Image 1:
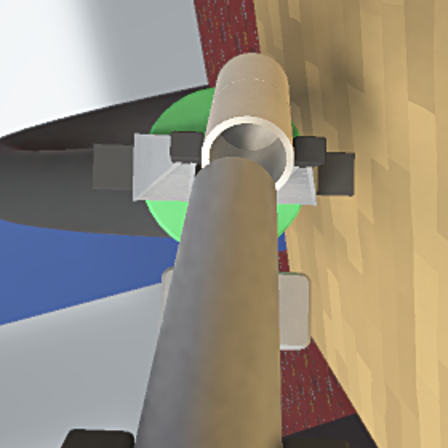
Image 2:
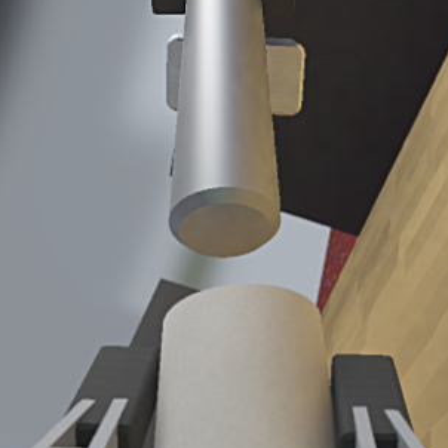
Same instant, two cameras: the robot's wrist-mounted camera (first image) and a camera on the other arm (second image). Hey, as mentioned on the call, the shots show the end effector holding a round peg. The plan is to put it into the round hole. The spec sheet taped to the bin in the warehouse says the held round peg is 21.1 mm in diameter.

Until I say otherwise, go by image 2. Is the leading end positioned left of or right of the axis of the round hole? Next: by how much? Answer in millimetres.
3 mm left

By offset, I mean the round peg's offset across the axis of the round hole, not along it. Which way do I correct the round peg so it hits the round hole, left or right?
right
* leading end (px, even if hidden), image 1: (234,191)
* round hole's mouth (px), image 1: (247,159)
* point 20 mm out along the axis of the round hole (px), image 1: (245,195)
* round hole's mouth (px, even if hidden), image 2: (242,325)
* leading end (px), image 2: (225,231)
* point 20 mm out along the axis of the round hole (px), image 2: (240,225)
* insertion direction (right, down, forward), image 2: [0.08, 0.69, -0.72]
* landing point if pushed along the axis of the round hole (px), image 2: (225,326)
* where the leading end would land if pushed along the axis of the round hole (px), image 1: (237,158)

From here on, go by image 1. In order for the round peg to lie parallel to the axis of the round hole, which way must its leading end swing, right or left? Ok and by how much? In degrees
0 degrees
